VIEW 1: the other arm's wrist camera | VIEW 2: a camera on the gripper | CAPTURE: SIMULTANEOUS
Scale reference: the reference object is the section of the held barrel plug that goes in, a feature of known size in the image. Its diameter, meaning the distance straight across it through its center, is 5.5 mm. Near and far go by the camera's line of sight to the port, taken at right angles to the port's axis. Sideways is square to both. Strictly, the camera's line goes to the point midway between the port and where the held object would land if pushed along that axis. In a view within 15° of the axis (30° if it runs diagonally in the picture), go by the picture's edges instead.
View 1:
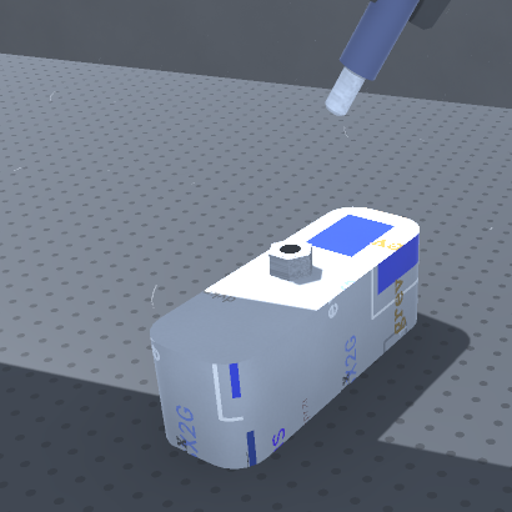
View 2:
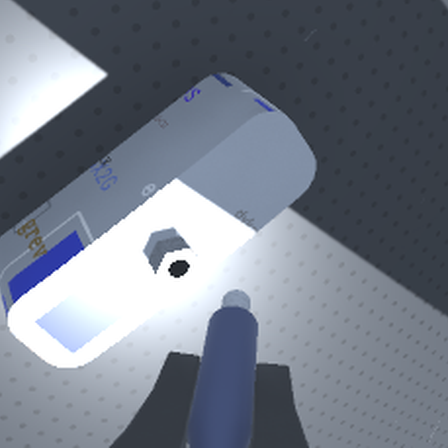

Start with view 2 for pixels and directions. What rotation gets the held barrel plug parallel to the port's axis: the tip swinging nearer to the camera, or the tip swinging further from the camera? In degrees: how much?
nearer, 23 degrees
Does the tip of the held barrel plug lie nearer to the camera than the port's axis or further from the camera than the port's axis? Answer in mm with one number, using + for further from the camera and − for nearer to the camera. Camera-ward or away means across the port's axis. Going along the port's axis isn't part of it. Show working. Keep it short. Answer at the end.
View 2: tip at x=236, y=300, port at x=178, y=268
View 1: tip at x=333, y=111, port at x=290, y=249
Let g be the gap along the axis, d the offset away from view 2's camera, and s the offset to the right in view 2
s ≈ 6.4 mm
In view 2 it looks 11.6 mm out along the axis: 0.64 g + 0.76 d - 0.02 s = 11.6
In view 1 it looks 31.2 mm out along the axis: 0.9 g + 0.31 d - 0.32 s = 31.2
Solving: g = 44.5 mm, d = -22.1 mm
Answer: -22.1
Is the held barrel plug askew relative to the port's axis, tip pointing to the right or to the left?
right
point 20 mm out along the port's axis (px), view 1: x=286, y=181
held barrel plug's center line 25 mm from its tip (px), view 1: x=388, y=12
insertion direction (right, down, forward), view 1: [0.01, 0.84, 0.54]
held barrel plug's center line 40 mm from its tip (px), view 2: x=220, y=420
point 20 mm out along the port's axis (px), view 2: x=208, y=311
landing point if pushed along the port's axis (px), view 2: x=160, y=198
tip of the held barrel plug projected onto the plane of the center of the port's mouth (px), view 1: x=337, y=281
